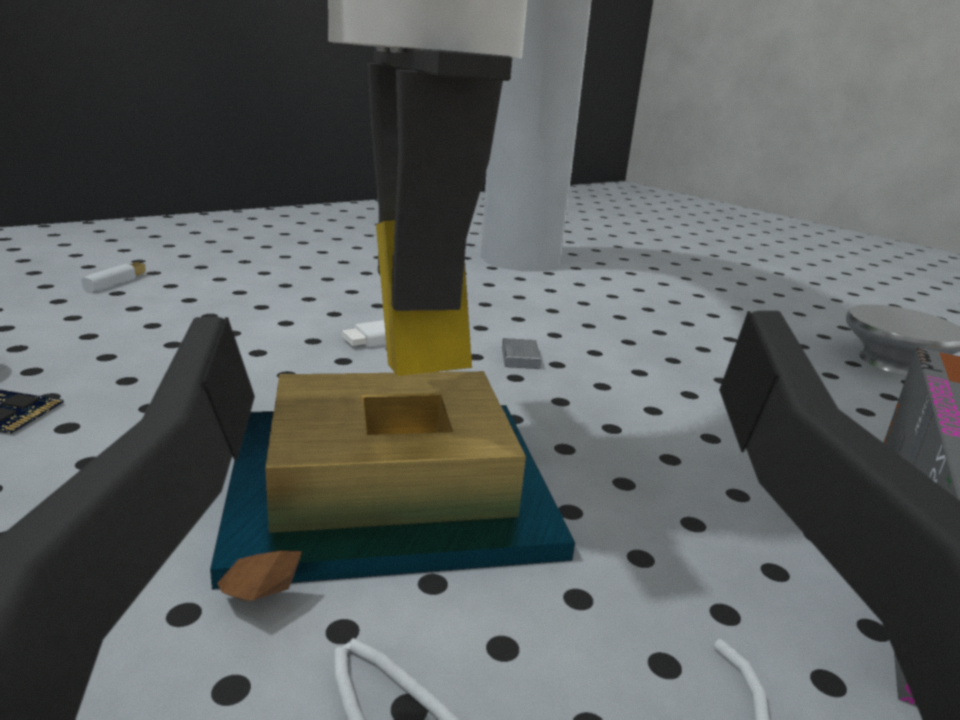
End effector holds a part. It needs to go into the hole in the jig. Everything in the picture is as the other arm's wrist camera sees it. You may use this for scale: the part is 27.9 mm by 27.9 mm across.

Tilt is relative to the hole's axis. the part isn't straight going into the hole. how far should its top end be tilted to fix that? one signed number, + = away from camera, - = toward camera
-15°
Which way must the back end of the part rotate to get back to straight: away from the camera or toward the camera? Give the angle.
Toward the camera, 15°
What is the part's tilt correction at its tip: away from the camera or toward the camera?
The tip needs 15° away from the camera.
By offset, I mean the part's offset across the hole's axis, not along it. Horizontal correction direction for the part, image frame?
left
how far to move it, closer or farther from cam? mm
farther, 1.6 mm
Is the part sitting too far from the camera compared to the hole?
No
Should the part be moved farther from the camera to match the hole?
Yes
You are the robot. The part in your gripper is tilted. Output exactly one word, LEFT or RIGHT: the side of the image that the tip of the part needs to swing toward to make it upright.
LEFT
